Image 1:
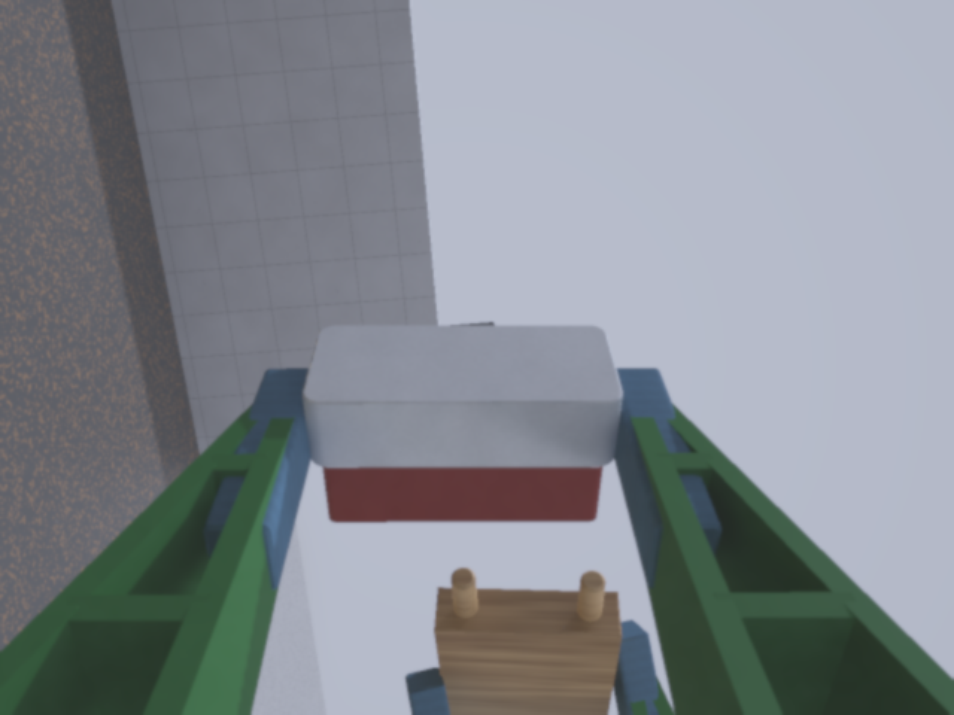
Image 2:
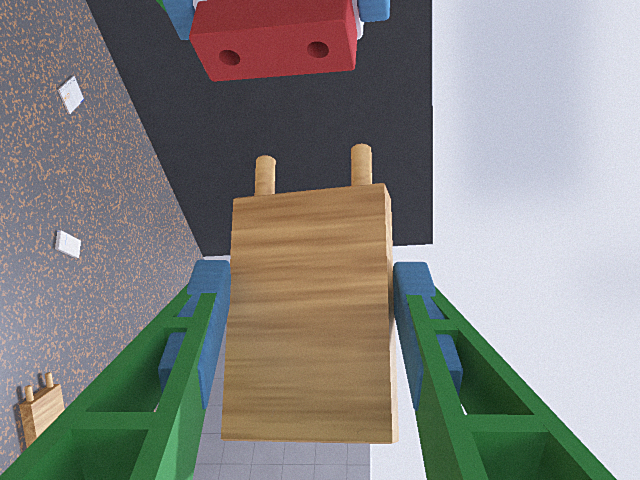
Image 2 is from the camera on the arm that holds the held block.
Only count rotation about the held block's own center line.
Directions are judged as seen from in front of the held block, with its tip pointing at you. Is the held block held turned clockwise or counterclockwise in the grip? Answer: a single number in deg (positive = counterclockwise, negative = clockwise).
-16.2

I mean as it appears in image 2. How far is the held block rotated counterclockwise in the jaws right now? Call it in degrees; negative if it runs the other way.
16.2
